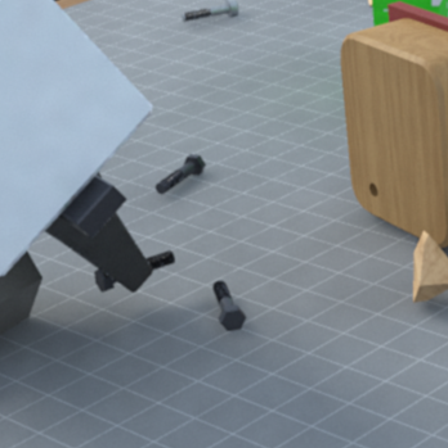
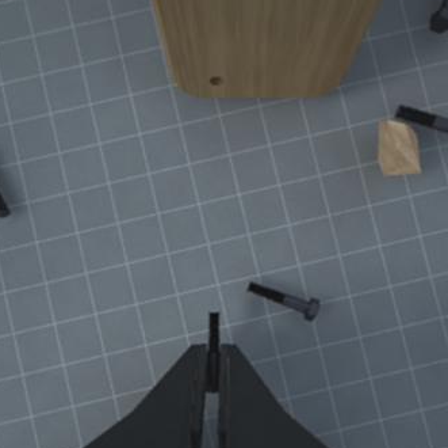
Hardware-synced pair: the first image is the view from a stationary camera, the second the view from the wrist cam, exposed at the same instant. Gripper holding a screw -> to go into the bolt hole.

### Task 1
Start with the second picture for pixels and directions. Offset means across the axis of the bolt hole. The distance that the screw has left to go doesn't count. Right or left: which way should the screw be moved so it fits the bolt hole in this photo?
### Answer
right

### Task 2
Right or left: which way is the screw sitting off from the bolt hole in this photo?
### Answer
left
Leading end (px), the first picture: (172, 256)
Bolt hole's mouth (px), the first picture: (373, 190)
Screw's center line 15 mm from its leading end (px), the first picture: (123, 273)
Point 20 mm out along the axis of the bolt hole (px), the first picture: (316, 209)
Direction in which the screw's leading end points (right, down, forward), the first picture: [0.81, -0.27, 0.52]
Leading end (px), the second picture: (214, 312)
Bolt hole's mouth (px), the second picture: (216, 81)
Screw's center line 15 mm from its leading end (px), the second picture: (214, 365)
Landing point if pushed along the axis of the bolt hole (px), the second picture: (214, 81)
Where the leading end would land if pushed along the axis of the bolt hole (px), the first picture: (372, 189)

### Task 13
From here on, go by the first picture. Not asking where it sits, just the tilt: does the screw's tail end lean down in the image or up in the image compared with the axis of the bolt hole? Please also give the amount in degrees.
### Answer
0.0°
